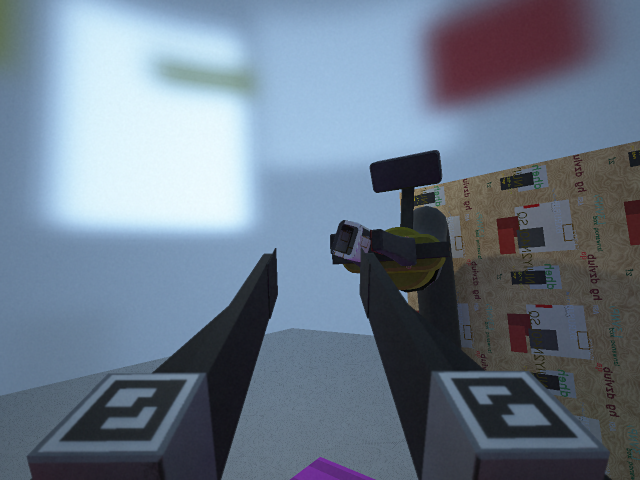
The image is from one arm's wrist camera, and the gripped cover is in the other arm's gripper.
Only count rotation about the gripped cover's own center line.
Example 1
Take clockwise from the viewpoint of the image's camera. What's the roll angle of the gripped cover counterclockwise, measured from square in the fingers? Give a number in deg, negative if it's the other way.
-21

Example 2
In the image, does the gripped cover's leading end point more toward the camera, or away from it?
Toward
